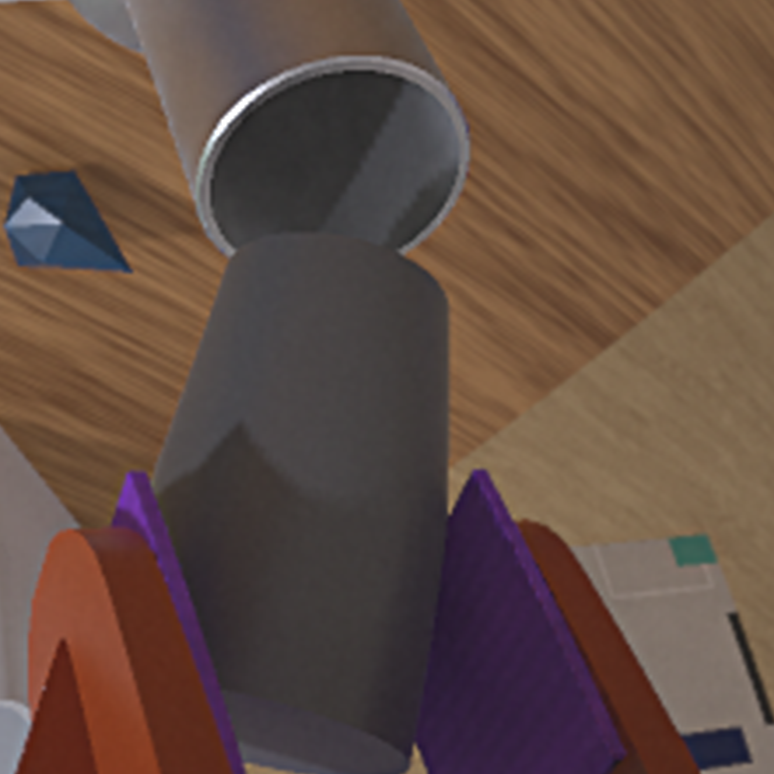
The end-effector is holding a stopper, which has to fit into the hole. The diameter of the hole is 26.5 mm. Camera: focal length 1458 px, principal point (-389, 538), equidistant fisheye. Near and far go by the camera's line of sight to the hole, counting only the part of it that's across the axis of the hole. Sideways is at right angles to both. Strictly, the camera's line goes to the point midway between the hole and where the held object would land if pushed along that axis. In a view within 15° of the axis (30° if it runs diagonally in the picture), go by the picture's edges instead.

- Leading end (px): (336, 294)
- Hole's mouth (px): (337, 178)
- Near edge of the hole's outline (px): (297, 82)
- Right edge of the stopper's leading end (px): (448, 300)
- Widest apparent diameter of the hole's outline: 258 px
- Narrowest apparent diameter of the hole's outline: 195 px
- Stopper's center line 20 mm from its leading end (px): (301, 499)
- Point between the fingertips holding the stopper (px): (274, 564)
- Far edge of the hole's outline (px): (369, 264)
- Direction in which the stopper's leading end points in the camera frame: [0.32, -0.93, 0.20]
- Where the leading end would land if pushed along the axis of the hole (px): (293, 181)
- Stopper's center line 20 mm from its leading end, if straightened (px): (395, 467)
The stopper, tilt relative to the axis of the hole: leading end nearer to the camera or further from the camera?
Nearer
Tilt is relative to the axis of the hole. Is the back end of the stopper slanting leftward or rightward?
It slants leftward.
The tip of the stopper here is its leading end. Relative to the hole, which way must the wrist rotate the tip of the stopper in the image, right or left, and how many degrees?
Left, 26 degrees
